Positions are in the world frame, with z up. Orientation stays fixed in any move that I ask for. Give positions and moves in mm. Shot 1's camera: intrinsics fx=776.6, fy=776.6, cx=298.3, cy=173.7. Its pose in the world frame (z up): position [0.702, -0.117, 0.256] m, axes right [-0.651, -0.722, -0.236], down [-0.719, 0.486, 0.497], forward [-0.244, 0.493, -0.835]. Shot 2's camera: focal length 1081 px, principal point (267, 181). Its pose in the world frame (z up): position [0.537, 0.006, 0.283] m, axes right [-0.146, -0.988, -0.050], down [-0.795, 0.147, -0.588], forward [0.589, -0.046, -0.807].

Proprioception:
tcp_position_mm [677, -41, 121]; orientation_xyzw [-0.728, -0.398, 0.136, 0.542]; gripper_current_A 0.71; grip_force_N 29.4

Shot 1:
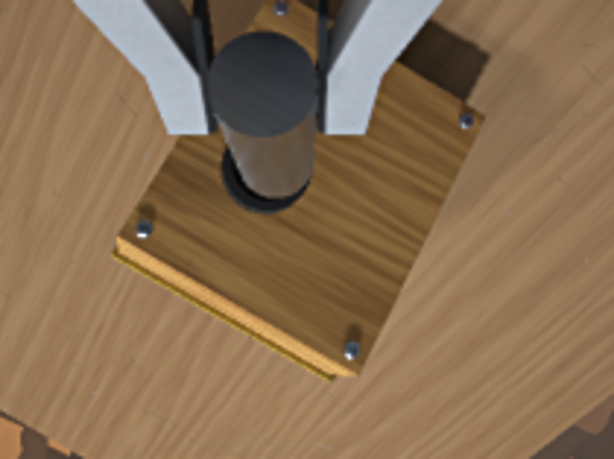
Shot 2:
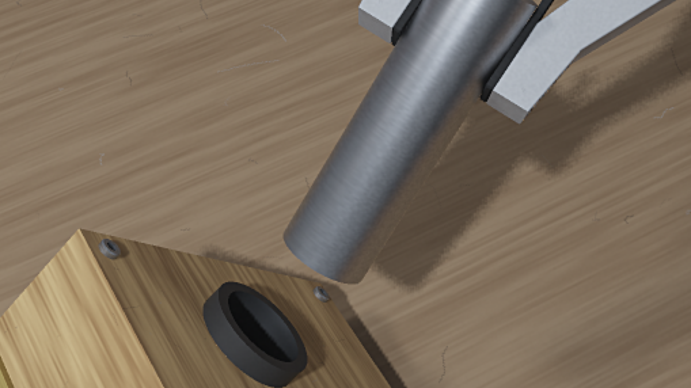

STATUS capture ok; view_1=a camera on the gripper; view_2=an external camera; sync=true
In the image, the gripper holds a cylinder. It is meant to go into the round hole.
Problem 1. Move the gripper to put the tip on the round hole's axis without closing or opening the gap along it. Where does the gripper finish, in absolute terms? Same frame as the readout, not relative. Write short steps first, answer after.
Now at [677, -41, 121]
Move by [2, -3, -4]
x: 677 + 2 = 679
y: -41 - 3 = -44
z: 121 - 4 = 117
So: [679, -44, 117]
